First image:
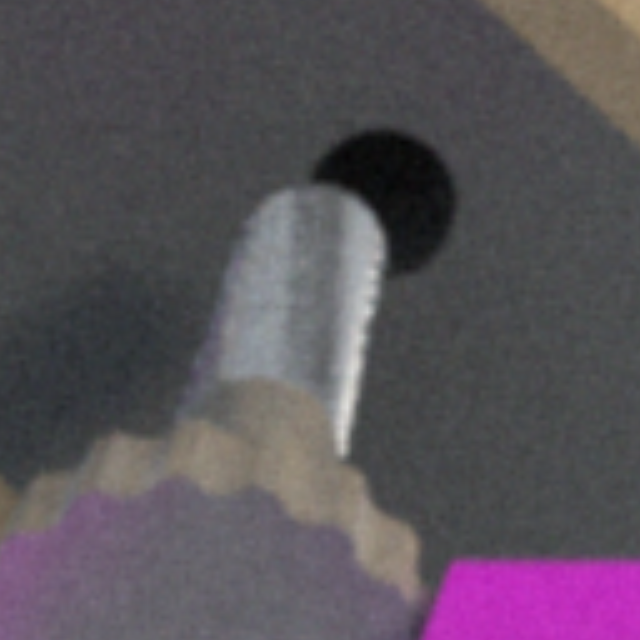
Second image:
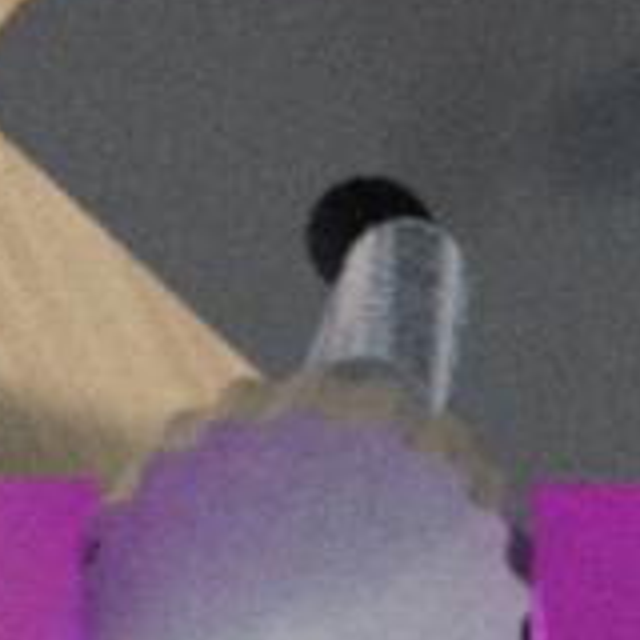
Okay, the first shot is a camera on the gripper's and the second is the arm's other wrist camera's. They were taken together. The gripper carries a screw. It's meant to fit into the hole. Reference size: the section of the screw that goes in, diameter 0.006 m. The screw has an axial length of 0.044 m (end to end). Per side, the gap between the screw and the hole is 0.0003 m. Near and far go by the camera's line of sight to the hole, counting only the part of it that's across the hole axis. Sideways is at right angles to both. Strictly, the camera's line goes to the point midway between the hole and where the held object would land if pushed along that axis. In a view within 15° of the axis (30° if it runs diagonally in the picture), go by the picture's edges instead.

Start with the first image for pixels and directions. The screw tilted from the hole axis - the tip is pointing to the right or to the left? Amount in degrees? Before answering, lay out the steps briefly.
Tip at (312, 251)
30 mm back along its center line: (234, 534)
If it were straight, that would be at (274, 458)
The difference has a component of 41.2 px to the left
At about 31.67 px/mm, that's 41.2 / 31.67 = 1.3 mm
Its tail end leans asin(1.3 / 30) = 2° that way, so its tip points to the right
Answer: 2° right
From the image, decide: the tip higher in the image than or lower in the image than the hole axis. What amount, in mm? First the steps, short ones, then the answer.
Tip at (312, 251), hole at (381, 204)
Gap along the axis ≈ 7.1 mm
Pushed straight in, it lands at (319, 215)
Its miss has a component of 10.0 px toward the bottom of the picture
Scale that way ≈ 22.95 px/mm
Offset = 10.0 / 22.95 = 0.4 mm
Answer: 0.4 mm lower
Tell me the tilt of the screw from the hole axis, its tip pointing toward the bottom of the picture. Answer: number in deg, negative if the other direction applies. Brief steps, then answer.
Tip at (312, 251)
30 mm back along its center line: (234, 534)
If it were straight, that would be at (274, 458)
The difference has a component of 76.2 px toward the bottom of the picture
At about 31.17 px/mm, that's 76.2 / 31.17 = 2.4 mm
Its tail end leans asin(2.4 / 30) = 5° that way, so its tip points toward the top of the picture
Answer: -5
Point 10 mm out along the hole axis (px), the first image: (376, 255)
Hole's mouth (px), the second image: (371, 239)
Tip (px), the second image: (407, 279)
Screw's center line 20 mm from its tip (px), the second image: (369, 404)
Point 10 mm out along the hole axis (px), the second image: (342, 306)
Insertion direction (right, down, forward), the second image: [0.12, -0.41, 0.90]
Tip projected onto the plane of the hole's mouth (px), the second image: (424, 233)
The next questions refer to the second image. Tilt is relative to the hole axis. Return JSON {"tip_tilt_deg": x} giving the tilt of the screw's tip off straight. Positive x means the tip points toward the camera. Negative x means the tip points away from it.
{"tip_tilt_deg": -5}
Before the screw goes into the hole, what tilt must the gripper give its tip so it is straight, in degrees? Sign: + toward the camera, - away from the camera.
+5°
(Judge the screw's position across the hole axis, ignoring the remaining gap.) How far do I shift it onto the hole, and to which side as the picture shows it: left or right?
2.3 mm to the left
